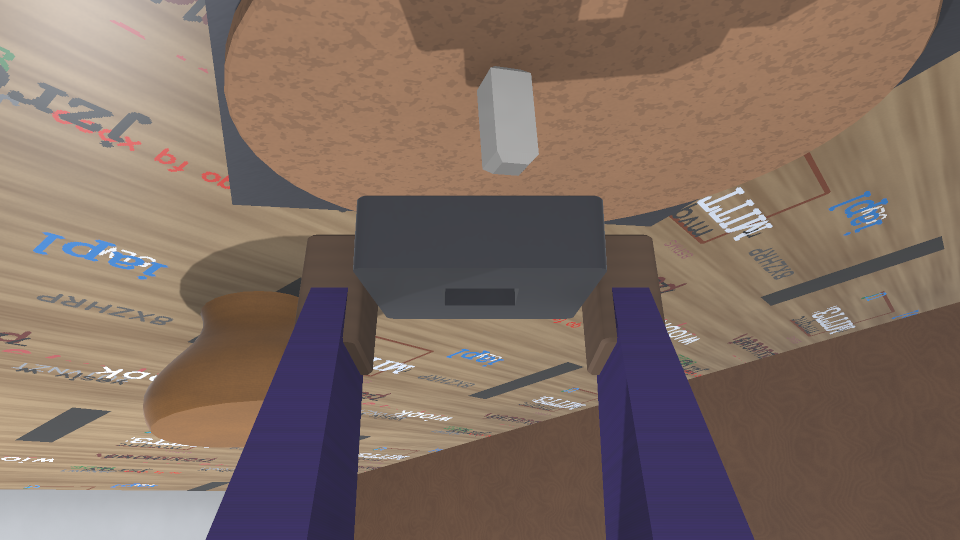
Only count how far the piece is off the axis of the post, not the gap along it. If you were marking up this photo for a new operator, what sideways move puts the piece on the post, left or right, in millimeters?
Right, 6 mm
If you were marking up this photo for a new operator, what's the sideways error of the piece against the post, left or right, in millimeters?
Left, 6 mm
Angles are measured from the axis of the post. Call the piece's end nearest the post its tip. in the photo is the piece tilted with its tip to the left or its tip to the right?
right
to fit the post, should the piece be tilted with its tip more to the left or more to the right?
left
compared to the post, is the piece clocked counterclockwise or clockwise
counterclockwise
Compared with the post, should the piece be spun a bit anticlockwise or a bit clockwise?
clockwise
